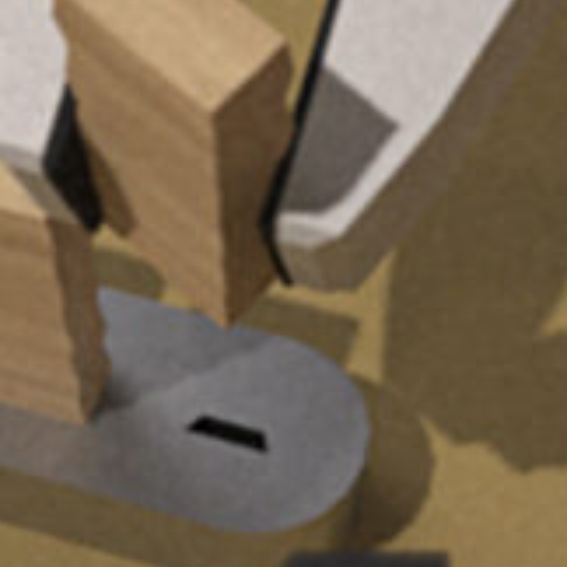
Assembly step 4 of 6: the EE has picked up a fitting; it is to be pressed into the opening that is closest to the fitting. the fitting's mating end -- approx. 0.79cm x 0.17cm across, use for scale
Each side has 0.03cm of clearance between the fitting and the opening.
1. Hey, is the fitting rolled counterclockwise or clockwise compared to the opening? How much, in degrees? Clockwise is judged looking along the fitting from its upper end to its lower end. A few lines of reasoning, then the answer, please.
Across its lower end, its midline runs from (192, 303) to (206, 290)
Matched to the opening, that would run from (196, 305) to (202, 288)
So it's rolled about 24° clockwise
Answer: clockwise, 24°
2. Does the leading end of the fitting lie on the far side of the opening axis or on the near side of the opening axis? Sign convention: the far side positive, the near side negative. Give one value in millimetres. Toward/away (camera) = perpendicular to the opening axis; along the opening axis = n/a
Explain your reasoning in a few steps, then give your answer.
Lower end at (199, 296), opening at (229, 432)
Gap along the axis ≈ 26.3 mm
Pushed straight in, it lands at (209, 454)
Its miss has a component of 20.9 px to the near side
Scale that way ≈ 8.73 px/mm
Offset = 20.9 / 8.73 = 2.4 mm
Answer: -2.4
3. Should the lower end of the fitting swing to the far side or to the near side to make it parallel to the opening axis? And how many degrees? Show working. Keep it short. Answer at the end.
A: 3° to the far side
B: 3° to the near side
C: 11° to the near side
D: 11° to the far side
Lower end at (199, 296)
30 mm back along its center line: (181, 117)
If it were straight, that would be at (183, 46)
The difference has a component of 64.8 px to the near side
At about 11.02 px/mm, that's 64.8 / 11.02 = 5.9 mm
Its upper end leans asin(5.9 / 30) = 11° that way, so its lower end points to the far side
Answer: C
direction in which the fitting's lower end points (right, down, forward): [-0.04, 0.27, 0.96]
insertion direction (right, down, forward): [-0.04, 0.45, 0.89]
